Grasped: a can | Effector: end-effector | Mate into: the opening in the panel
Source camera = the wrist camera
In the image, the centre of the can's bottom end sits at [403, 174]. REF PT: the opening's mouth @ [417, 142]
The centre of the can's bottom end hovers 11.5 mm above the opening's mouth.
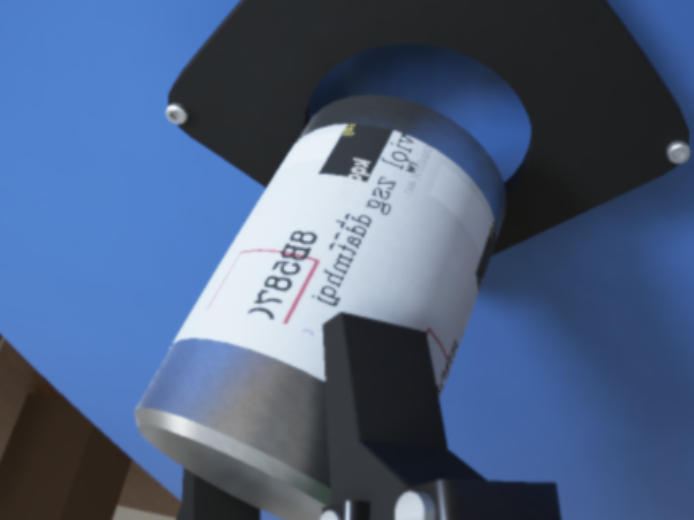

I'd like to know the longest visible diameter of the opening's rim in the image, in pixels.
229 px

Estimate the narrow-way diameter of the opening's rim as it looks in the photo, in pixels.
175 px

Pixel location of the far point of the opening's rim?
[406, 219]

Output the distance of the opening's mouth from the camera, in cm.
14.9 cm

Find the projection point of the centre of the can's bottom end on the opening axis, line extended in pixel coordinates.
[413, 174]

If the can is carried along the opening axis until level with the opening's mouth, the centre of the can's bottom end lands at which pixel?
[408, 143]

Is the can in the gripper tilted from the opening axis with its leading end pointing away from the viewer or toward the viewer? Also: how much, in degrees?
toward, 6°

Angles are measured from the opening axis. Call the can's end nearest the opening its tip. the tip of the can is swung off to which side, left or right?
right

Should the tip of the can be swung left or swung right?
It should be swung left.

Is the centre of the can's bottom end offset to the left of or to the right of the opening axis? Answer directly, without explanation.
left
